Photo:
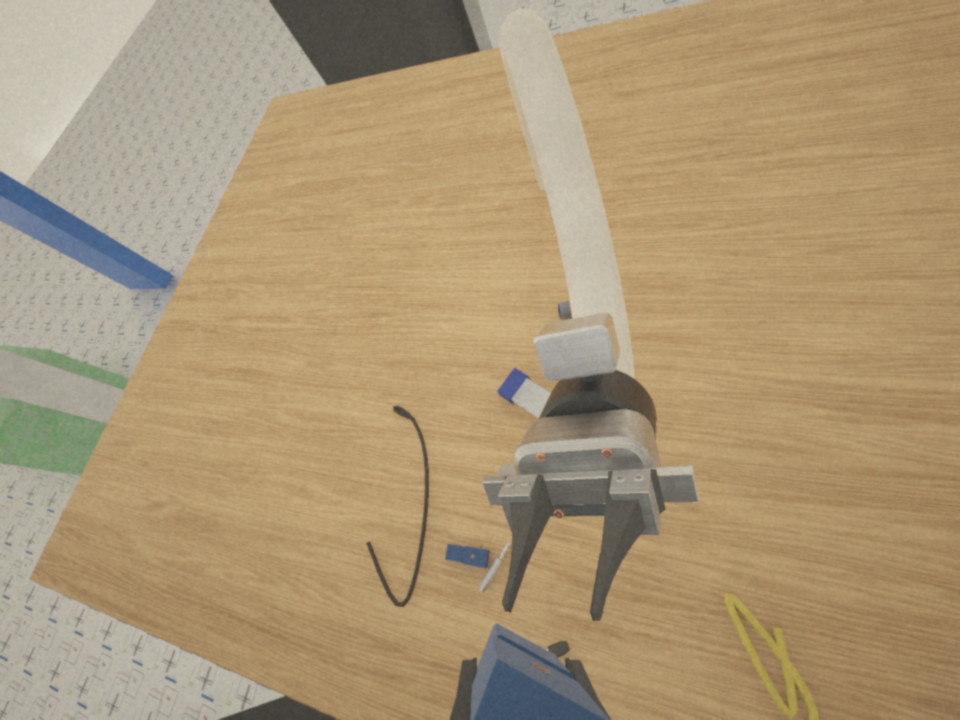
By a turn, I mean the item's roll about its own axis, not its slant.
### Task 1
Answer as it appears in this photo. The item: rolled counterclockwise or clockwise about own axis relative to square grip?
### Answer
clockwise
